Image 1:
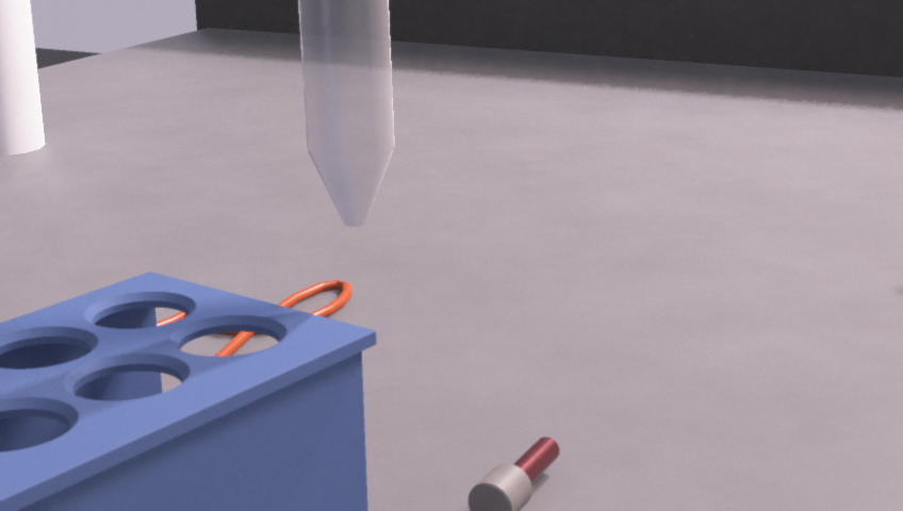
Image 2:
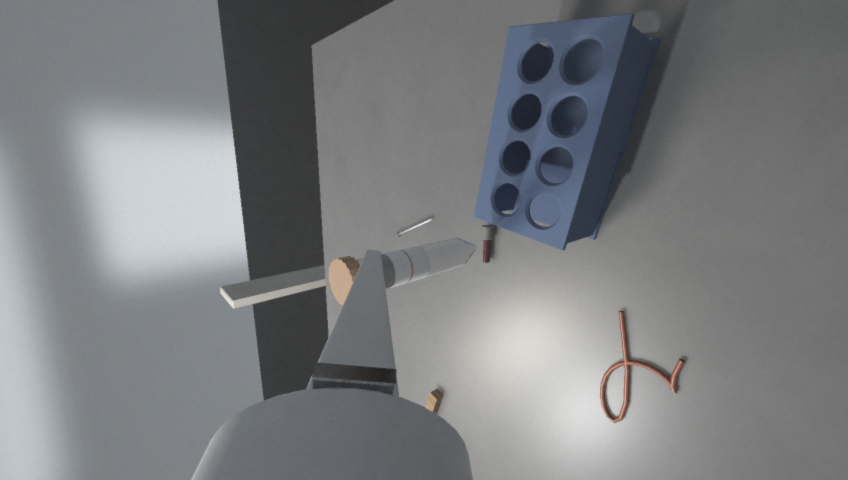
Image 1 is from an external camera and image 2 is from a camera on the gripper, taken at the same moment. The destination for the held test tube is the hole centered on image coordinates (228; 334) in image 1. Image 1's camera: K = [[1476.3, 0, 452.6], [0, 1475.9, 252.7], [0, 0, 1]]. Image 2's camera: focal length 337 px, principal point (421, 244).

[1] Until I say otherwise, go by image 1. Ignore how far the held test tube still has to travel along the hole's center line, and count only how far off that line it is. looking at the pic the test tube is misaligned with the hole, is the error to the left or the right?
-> to the right

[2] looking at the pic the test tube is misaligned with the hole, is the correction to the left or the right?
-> to the left

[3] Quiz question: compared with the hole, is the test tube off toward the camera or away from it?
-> Away from it

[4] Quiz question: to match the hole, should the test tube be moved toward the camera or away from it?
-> Toward it
